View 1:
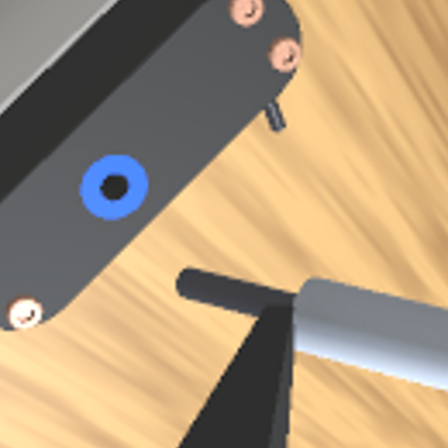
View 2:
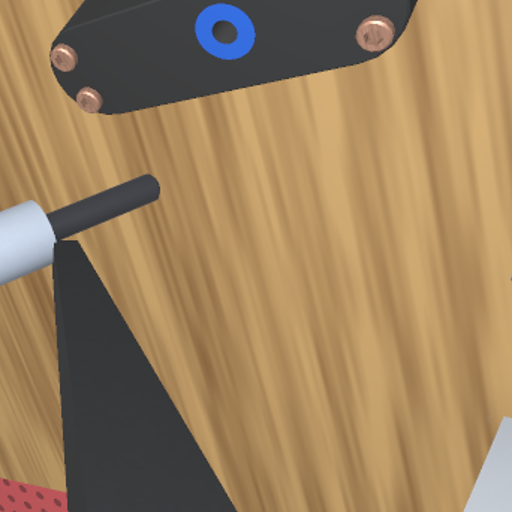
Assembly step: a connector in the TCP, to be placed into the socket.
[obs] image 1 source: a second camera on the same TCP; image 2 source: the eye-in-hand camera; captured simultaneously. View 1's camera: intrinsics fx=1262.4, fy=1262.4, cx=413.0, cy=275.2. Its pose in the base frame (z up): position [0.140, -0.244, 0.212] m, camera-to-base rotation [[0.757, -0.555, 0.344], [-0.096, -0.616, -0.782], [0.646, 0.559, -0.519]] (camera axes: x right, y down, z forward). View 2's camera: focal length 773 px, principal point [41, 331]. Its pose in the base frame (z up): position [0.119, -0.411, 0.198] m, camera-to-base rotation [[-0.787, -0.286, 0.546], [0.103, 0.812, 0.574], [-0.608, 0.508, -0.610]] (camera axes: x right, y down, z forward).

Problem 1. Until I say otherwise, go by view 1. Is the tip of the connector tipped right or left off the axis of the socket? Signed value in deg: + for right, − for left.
-34.0
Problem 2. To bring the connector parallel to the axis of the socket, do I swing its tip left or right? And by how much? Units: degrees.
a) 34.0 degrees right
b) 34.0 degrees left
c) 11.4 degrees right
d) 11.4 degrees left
a
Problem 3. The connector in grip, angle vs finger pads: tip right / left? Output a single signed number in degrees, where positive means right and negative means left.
-64.3
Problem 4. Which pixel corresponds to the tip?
[182, 281]
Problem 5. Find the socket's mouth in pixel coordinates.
[114, 187]
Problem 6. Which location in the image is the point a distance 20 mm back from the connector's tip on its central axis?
[322, 317]
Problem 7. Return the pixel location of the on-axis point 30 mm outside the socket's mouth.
[190, 265]
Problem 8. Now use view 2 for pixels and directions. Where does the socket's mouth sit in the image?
[224, 32]
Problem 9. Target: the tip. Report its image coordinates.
[154, 185]
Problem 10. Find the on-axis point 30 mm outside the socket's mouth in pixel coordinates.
[149, 155]
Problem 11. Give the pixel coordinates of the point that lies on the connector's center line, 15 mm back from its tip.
[61, 223]
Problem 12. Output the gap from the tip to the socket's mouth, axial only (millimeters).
34.5 mm
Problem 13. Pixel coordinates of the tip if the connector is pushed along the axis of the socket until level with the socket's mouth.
[240, 40]
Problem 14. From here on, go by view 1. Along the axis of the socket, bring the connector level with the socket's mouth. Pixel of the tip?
[95, 188]
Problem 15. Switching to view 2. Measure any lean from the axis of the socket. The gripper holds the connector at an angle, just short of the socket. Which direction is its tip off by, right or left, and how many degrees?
Right, 33.2 degrees
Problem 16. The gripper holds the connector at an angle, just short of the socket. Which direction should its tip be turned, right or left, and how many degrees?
Left, 33.2 degrees
